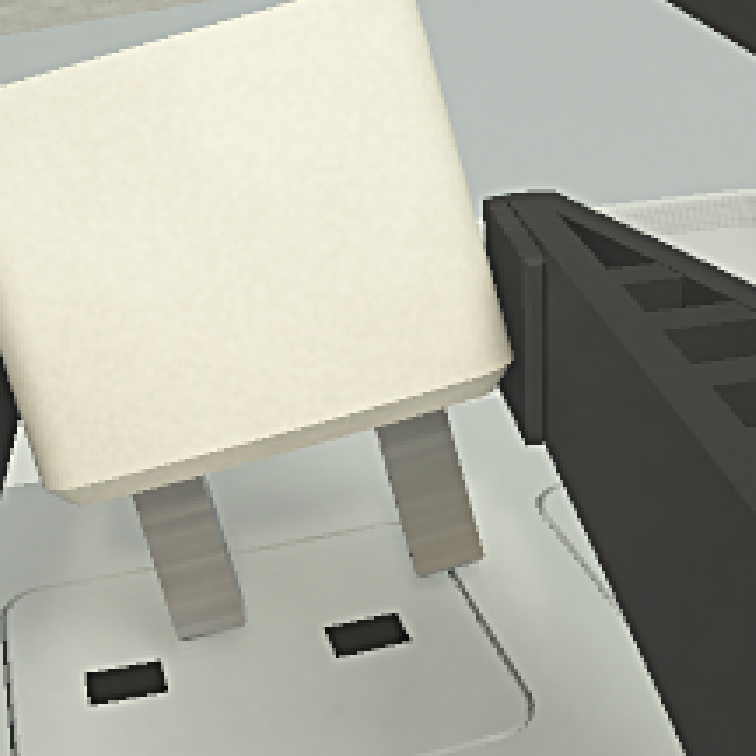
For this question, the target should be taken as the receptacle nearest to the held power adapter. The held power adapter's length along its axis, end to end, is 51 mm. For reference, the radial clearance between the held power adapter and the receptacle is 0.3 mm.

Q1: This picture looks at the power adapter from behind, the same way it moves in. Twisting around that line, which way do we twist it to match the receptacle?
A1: Counterclockwise.

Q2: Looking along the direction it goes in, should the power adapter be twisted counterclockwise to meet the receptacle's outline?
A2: Yes.

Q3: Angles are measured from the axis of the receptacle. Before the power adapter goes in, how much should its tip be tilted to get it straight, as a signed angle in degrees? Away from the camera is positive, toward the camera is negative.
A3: +17°

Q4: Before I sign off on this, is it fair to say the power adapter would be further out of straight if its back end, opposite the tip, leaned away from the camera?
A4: Yes

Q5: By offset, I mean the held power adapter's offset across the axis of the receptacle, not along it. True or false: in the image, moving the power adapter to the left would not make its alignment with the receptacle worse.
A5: True

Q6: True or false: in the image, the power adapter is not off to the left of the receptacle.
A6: True

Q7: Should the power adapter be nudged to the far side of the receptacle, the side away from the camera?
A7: No

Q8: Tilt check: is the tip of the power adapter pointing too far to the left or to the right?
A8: right

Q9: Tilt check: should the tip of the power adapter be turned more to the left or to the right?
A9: left

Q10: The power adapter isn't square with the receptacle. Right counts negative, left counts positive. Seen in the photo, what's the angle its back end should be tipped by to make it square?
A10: -10°
